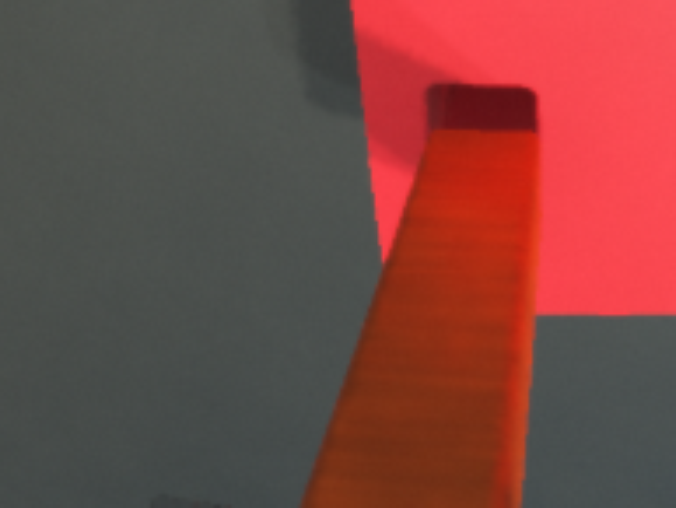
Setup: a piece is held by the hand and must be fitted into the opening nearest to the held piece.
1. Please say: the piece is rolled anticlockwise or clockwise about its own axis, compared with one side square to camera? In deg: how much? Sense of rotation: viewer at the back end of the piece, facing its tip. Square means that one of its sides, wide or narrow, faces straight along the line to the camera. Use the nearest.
11° anticlockwise
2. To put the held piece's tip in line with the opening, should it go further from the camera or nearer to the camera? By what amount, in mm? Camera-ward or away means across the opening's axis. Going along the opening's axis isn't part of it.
2.5 mm nearer
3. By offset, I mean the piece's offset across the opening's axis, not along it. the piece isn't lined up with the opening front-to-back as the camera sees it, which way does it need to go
forward, toward the camera
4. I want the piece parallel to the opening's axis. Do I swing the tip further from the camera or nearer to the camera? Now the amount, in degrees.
9° nearer
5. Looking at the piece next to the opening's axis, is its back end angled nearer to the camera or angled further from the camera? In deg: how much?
9° nearer
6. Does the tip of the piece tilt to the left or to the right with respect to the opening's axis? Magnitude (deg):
1° left
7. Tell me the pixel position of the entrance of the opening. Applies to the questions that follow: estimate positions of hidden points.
(481, 132)
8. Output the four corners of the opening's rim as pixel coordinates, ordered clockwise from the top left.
(423, 85), (535, 88), (538, 177), (431, 172)
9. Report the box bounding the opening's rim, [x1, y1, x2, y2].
[423, 85, 538, 177]
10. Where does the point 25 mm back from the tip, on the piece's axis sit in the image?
(466, 274)
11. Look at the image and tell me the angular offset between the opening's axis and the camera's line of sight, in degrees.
35
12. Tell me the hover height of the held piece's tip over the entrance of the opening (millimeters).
7.4
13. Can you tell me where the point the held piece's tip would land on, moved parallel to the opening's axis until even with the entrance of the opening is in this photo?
(491, 148)
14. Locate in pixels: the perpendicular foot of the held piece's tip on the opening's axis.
(475, 161)
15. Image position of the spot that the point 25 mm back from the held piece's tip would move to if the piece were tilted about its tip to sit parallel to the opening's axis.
(458, 298)
